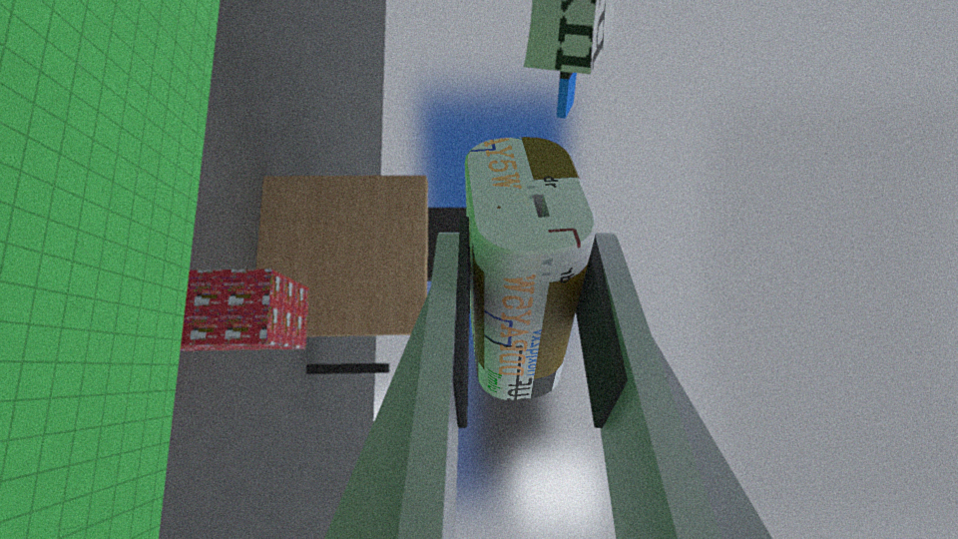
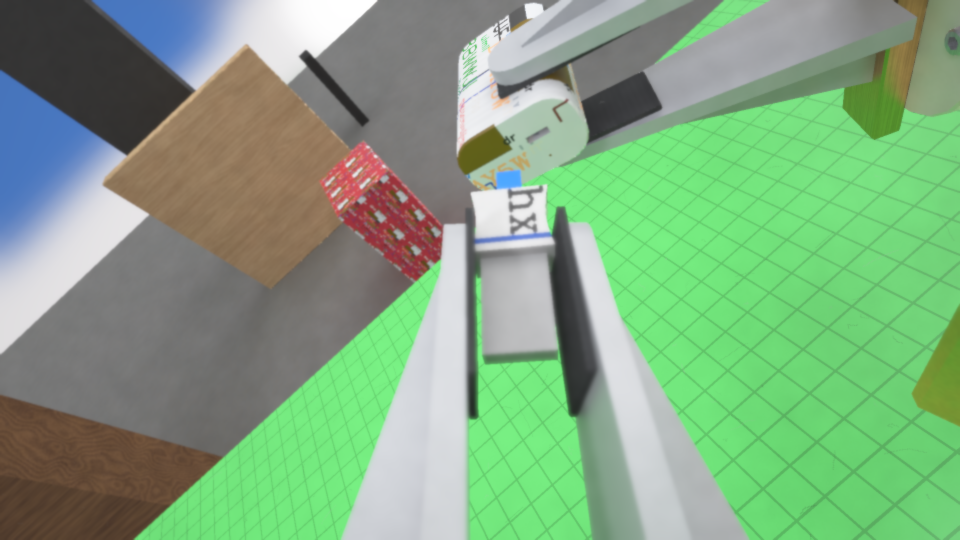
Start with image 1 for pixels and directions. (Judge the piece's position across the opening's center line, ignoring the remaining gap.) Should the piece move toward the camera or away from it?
toward

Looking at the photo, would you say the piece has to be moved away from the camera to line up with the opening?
No

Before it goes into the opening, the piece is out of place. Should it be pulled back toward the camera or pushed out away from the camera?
Pulled back

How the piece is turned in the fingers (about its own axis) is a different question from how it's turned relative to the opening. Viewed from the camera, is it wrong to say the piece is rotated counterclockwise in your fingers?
No

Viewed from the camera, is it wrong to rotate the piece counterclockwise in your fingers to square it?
Yes

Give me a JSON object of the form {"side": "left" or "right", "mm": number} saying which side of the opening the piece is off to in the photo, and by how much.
{"side": "right", "mm": 1.7}

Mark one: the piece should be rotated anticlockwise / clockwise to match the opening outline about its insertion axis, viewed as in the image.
anticlockwise

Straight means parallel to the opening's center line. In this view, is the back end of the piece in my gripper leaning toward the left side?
Yes
